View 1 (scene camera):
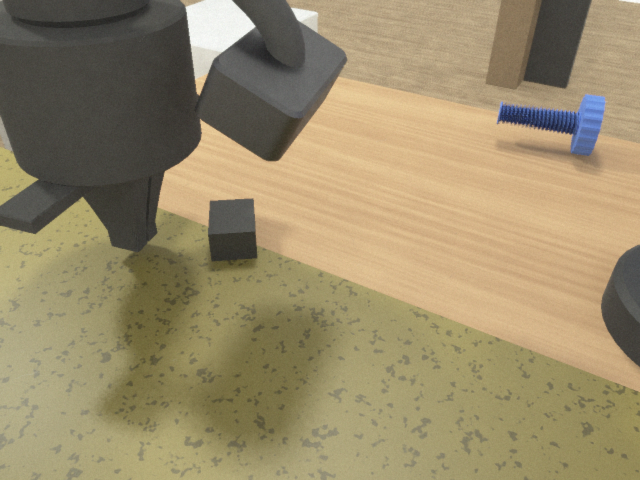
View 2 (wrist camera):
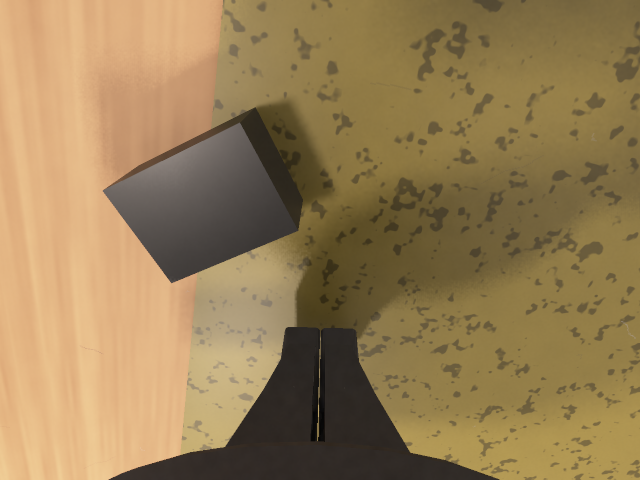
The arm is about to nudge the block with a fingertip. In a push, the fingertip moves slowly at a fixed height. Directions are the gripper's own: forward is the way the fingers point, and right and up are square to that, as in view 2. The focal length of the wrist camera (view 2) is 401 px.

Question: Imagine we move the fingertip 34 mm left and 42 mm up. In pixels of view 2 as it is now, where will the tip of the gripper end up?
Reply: (166, 199)

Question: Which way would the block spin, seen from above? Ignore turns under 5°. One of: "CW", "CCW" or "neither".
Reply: CW
